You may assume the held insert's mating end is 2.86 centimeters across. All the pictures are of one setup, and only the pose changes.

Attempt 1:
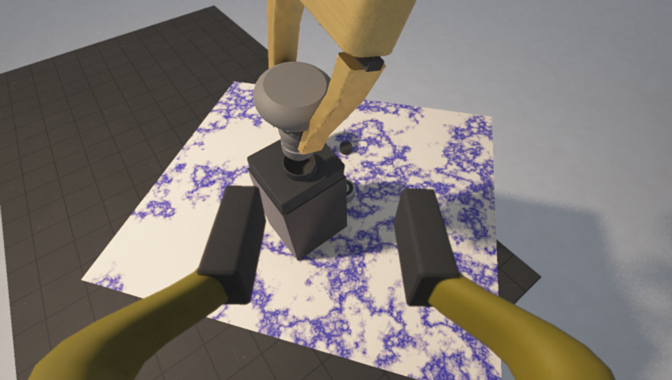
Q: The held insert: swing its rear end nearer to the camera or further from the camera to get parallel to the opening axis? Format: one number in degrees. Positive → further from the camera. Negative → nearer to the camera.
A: 0
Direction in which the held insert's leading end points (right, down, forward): [-0.07, 0.48, 0.88]

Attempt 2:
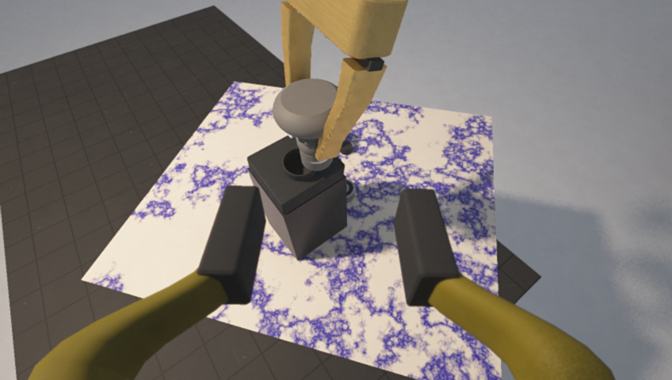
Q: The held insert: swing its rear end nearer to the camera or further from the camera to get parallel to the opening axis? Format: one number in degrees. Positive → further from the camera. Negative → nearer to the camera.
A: -7
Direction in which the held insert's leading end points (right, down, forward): [0.03, 0.57, 0.82]

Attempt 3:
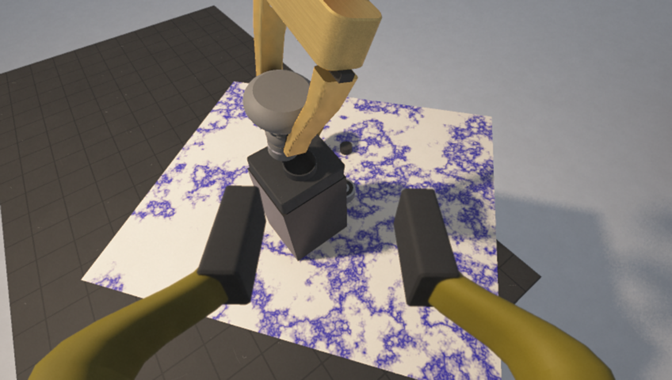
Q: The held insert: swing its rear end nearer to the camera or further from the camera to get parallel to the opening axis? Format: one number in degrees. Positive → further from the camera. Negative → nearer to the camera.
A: 0
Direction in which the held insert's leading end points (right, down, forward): [-0.13, 0.48, 0.87]
